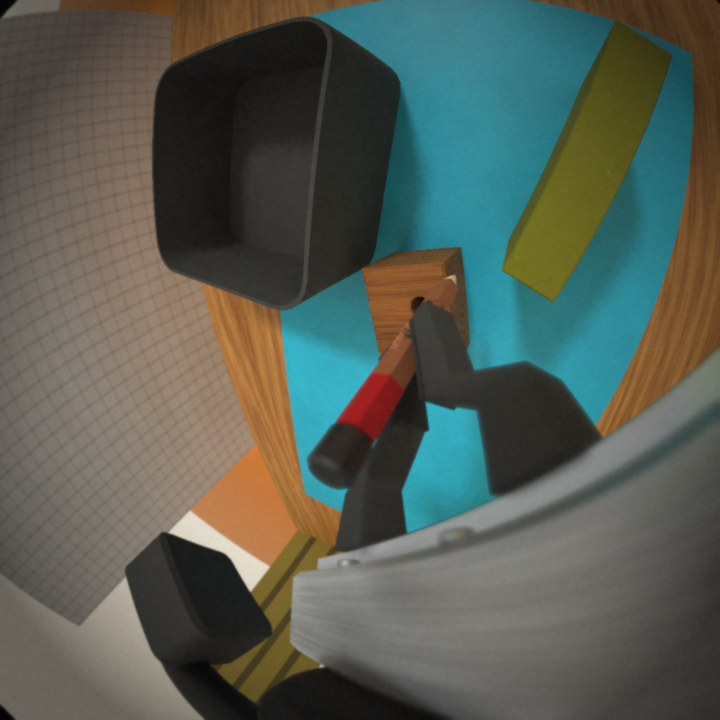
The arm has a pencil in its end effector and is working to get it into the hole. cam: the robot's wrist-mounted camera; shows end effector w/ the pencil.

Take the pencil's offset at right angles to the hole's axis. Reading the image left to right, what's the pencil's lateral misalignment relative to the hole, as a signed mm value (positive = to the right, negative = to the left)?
+16.5 mm
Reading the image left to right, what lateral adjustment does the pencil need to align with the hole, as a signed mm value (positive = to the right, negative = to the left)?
-16.5 mm
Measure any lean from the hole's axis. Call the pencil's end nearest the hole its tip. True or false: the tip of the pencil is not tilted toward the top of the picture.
False
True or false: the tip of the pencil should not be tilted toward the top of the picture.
True
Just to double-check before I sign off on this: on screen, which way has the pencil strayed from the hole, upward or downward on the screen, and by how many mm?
Upward, 22.1 mm
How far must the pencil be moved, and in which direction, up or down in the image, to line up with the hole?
22.1 mm down
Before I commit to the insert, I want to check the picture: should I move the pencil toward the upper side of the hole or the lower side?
Move it toward the lower side in the picture.
